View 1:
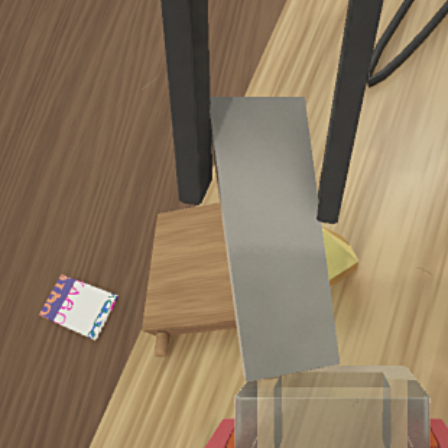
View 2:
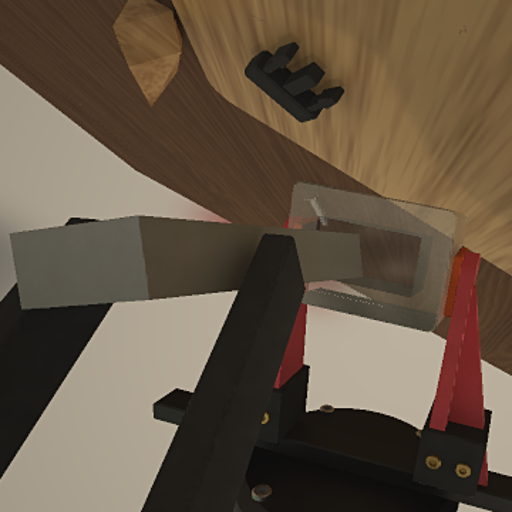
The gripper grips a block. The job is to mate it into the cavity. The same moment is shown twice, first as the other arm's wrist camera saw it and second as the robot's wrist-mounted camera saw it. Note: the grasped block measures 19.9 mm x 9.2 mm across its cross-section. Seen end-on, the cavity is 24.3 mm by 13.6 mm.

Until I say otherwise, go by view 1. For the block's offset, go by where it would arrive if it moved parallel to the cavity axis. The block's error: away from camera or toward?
Toward the camera.
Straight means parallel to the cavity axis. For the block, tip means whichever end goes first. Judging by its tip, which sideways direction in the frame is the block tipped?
Right
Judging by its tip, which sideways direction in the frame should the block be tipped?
Left
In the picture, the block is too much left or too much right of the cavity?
Too much left
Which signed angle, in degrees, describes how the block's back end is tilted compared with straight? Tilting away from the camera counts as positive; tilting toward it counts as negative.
+2°
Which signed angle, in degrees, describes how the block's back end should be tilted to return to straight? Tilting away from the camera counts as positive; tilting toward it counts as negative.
-2°
